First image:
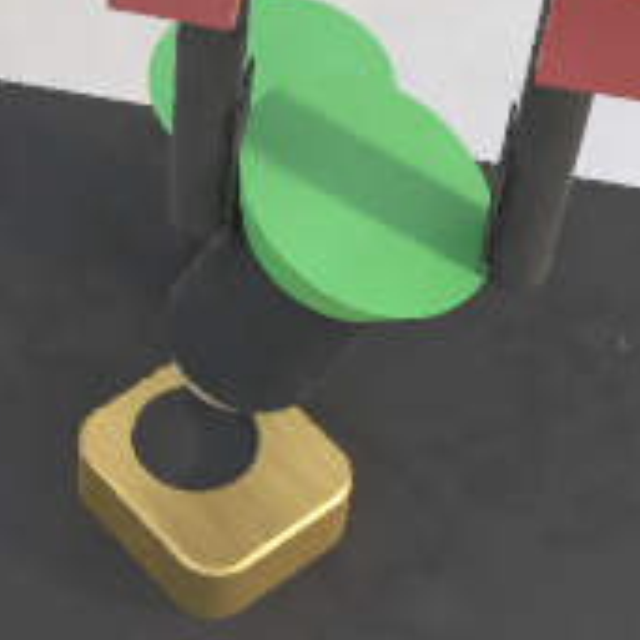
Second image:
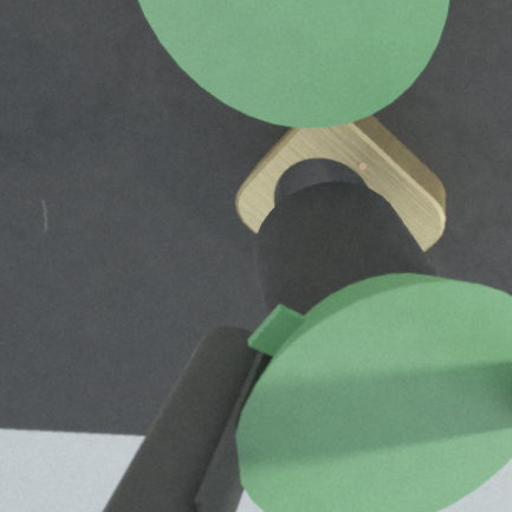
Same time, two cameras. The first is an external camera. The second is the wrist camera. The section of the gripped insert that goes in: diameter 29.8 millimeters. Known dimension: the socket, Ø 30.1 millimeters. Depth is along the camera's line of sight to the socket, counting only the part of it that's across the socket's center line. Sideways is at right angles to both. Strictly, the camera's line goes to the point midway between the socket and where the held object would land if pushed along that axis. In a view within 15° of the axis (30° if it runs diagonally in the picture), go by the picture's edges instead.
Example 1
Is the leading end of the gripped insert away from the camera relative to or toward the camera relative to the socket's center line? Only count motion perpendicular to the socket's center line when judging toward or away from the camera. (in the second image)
toward
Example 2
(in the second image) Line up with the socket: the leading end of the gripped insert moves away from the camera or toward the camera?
away
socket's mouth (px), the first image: (195, 437)
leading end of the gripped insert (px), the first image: (227, 355)
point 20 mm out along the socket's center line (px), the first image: (199, 388)
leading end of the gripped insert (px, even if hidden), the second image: (325, 235)
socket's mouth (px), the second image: (323, 204)
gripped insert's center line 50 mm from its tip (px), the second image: (378, 352)
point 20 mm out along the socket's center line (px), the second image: (311, 234)
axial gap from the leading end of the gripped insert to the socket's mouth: 28.3 mm
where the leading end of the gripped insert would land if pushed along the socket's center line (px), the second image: (341, 192)
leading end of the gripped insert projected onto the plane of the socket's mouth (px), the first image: (221, 426)
